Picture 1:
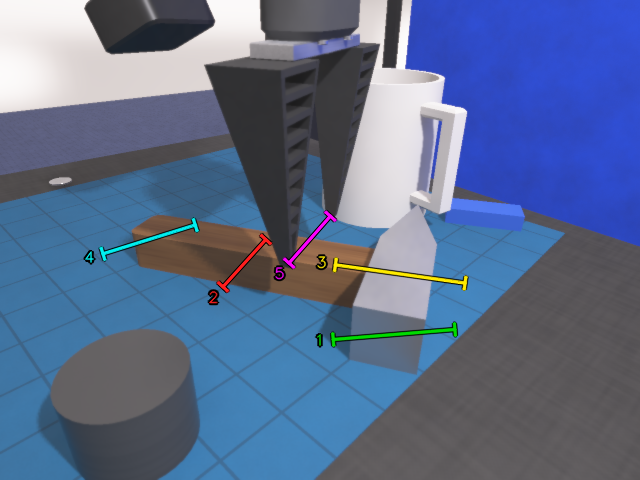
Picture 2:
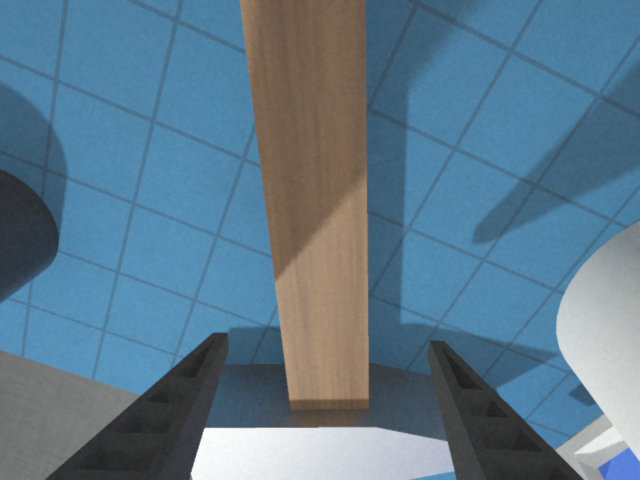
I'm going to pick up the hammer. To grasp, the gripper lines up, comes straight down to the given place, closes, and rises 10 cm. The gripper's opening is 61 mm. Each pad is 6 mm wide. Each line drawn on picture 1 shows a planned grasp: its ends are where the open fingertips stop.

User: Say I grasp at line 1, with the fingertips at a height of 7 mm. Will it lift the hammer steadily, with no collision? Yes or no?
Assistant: No
